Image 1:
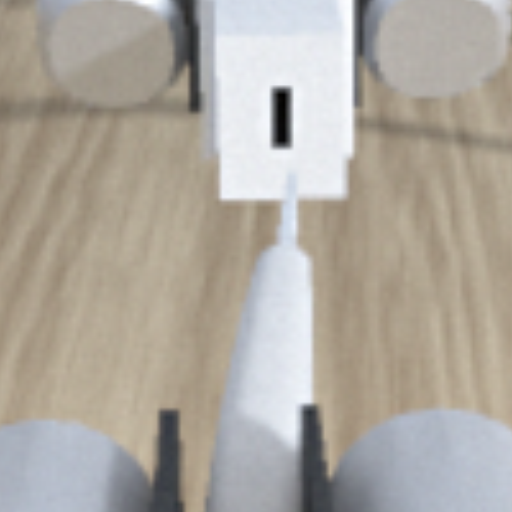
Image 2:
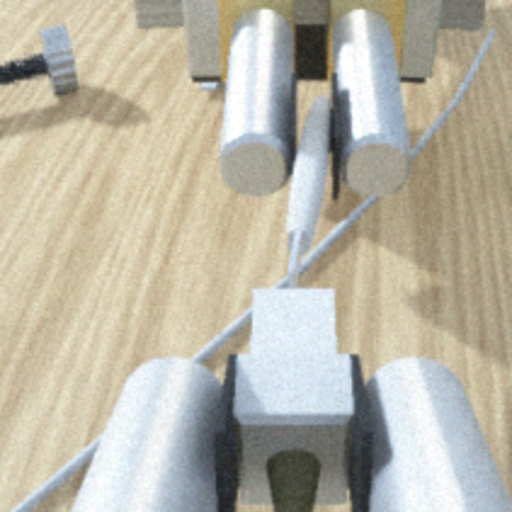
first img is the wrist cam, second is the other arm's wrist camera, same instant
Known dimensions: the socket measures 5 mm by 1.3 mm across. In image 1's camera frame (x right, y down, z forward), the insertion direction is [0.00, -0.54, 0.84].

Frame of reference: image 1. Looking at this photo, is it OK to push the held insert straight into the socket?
No. Tilt the held insert's tail end 6° right and 6° toward the camera, pivoting on its tip. Turn it 3° counterclockwise, as seen from its tail end. Move the held insert 2.4 mm toward the camera. Then guide it straight in.
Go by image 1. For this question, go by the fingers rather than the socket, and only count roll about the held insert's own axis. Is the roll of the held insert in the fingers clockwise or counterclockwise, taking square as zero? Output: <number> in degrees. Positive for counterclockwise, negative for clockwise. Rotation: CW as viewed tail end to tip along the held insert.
-2
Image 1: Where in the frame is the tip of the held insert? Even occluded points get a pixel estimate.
(291, 197)
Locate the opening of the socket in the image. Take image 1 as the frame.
(281, 117)
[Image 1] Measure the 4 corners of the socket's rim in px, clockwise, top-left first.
(273, 88), (289, 88), (290, 146), (274, 147)
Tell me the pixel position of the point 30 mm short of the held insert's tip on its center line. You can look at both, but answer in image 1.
(266, 418)
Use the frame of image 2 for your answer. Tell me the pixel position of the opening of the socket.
(293, 327)
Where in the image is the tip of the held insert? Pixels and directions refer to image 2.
(291, 284)
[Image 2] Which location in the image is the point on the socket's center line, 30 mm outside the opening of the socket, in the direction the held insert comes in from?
(293, 201)
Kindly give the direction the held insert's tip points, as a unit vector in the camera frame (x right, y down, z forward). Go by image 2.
[-0.09, 0.68, -0.72]
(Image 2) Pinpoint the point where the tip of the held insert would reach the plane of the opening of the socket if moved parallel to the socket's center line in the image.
(291, 340)
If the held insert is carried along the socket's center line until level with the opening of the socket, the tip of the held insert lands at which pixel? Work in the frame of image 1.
(286, 145)
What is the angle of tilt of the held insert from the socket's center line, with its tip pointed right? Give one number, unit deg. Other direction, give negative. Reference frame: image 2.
-5
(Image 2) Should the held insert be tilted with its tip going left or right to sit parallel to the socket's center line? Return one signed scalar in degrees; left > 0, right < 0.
-5
